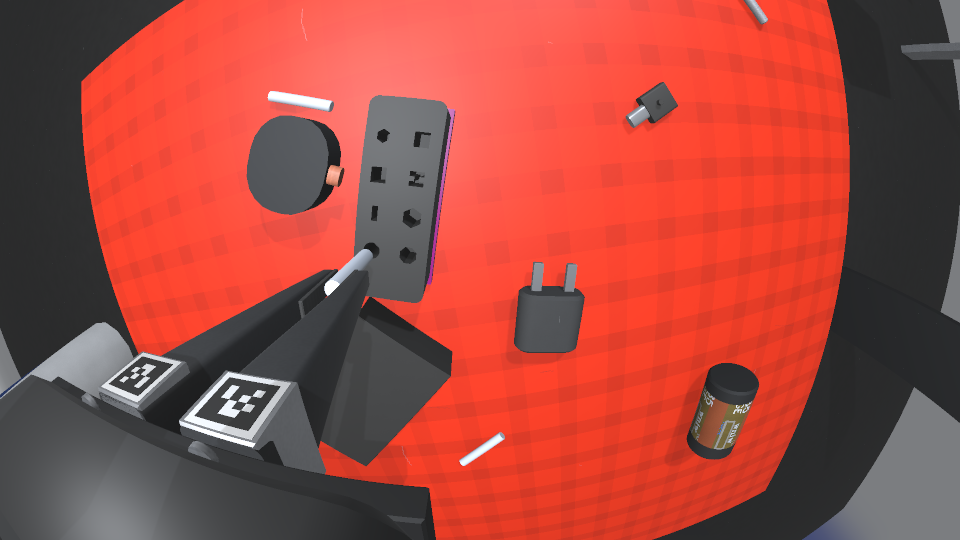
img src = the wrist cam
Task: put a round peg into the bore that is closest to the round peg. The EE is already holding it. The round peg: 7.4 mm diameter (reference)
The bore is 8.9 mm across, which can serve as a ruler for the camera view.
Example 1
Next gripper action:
It's lined up and straight, so guide it straight in.
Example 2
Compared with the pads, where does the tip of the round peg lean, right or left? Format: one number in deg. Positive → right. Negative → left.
-2
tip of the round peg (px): (365, 255)
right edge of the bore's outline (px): (379, 250)
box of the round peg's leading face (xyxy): [359, 248, 373, 263]
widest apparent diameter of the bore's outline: 17 px
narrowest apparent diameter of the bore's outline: 16 px
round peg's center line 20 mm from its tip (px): (354, 267)
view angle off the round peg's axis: 22 deg
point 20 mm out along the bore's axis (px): (361, 261)
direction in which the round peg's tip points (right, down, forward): [-0.04, -0.30, 0.95]
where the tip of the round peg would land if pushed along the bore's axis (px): (371, 250)
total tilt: 0 deg
